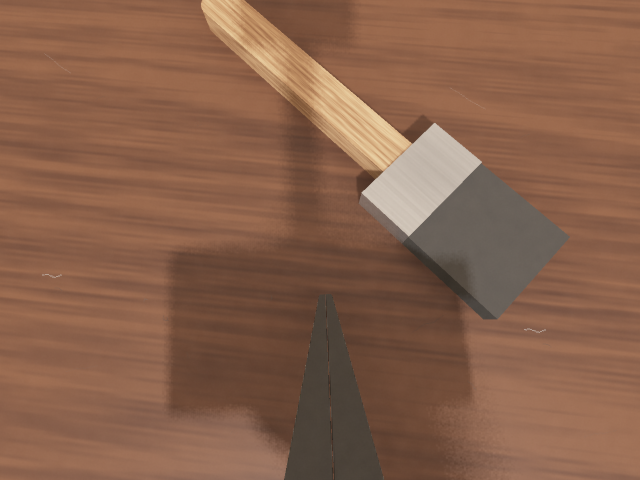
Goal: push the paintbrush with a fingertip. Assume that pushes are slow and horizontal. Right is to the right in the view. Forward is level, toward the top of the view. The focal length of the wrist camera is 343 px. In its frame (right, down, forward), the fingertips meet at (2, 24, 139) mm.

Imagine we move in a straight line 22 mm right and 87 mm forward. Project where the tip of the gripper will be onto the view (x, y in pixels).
(373, 108)

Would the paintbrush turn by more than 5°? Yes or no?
Yes

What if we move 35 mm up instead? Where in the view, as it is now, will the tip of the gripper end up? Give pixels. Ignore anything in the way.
(325, 292)
